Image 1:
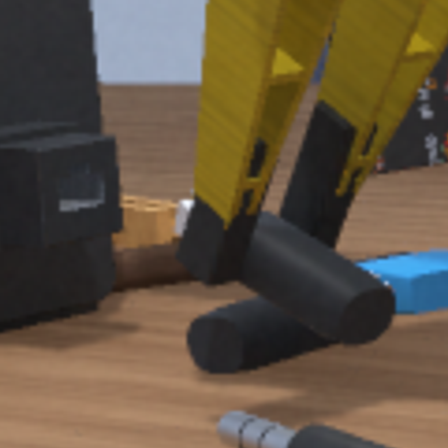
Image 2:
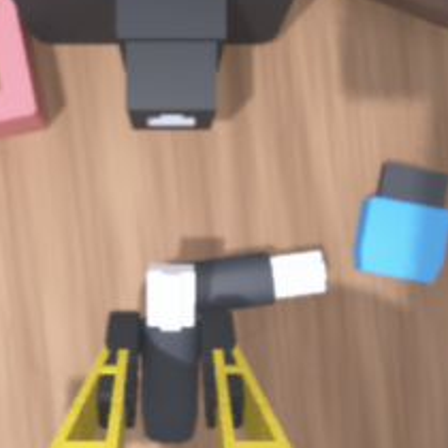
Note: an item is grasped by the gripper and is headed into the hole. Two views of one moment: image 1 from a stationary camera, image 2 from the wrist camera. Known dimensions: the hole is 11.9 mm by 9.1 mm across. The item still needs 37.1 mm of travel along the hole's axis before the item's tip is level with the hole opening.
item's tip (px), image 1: [197, 211]
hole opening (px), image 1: [81, 191]
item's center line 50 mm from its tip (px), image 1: [366, 316]
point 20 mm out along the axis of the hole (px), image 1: [142, 195]
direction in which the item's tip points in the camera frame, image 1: [-0.66, -0.39, 0.64]
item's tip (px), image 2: [171, 268]
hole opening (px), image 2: [171, 121]
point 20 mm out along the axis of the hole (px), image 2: [171, 200]
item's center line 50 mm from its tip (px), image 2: [169, 429]
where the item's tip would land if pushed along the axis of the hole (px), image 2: [171, 123]
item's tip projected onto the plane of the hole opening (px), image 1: [82, 202]
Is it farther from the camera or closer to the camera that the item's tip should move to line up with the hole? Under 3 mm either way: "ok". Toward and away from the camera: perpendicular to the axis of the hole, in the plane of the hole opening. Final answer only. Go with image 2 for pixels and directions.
ok
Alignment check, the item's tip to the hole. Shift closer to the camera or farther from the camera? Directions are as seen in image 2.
closer
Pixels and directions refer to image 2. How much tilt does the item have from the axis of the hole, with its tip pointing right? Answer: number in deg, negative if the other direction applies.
1
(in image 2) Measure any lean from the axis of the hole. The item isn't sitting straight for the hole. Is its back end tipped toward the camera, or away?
Away
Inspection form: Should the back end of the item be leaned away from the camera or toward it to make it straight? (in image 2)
The back end should be leaned 20° toward the camera.
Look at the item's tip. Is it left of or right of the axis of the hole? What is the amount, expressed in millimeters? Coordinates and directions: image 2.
0.0 mm
